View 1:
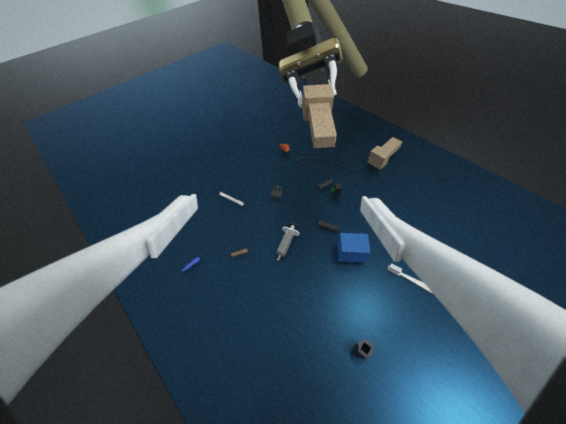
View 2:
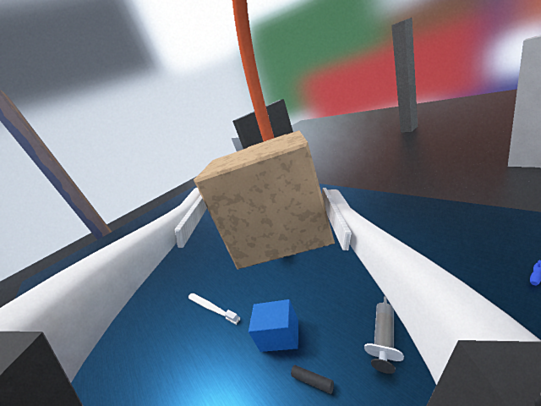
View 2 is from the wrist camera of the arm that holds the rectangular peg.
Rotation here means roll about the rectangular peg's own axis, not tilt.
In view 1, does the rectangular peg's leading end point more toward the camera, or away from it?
toward
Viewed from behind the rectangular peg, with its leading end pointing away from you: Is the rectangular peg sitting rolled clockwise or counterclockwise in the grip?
counterclockwise
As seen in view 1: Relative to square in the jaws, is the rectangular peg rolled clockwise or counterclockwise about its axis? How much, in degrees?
19° clockwise
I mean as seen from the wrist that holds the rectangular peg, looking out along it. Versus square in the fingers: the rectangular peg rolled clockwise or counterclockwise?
counterclockwise
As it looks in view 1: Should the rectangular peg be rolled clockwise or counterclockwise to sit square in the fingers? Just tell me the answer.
counterclockwise
